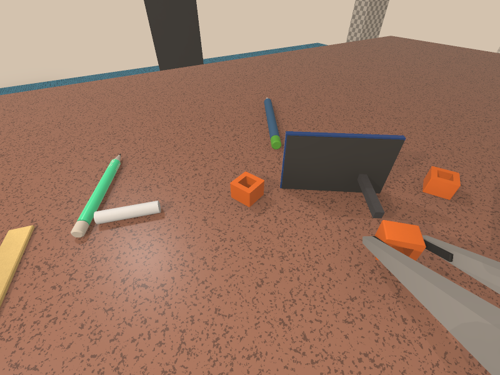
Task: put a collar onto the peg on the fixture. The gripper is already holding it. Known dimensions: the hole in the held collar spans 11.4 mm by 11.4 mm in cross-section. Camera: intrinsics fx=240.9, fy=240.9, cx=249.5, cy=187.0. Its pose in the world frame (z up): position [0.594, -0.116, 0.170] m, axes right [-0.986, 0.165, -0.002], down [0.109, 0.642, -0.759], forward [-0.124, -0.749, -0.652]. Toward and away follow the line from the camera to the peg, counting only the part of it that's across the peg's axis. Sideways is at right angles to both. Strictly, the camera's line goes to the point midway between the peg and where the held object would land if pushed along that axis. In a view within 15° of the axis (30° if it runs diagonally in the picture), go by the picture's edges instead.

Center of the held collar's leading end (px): x=394, y=233
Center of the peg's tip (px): x=378, y=215
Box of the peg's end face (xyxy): [372, 212, 384, 218]
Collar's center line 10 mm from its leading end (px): x=397, y=245
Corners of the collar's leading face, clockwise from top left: x=382, y=219, x=419, y=225, x=405, y=246, x=372, y=240
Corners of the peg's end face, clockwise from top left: x=375, y=212, x=384, y=212, x=381, y=218, x=372, y=218
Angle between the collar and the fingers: 34.9°
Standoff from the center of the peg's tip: 15 mm
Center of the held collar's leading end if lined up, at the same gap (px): x=386, y=232
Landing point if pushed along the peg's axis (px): x=386, y=215
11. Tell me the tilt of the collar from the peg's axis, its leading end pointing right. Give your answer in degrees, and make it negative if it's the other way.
8.2
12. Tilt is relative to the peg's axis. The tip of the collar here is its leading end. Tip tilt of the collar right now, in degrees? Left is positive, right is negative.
-8.2°
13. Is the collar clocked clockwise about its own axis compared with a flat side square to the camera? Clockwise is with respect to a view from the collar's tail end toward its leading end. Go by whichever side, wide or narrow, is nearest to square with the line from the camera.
Yes
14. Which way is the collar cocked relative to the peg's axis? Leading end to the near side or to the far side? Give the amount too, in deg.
Far side, 6.1°
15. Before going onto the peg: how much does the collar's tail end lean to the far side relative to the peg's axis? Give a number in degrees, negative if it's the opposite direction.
-6.1
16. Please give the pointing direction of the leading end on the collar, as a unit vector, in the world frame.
[-0.41, -0.91, -0.01]
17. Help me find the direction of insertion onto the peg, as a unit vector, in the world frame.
[-0.24, -0.97, 0.00]
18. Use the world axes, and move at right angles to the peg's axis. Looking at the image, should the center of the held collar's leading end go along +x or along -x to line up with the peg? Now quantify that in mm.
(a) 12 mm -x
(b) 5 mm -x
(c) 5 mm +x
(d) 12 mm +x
c
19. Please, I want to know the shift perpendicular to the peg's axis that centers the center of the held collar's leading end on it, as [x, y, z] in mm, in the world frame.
[4.8, -1.2, -0.2]
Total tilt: 10.2°
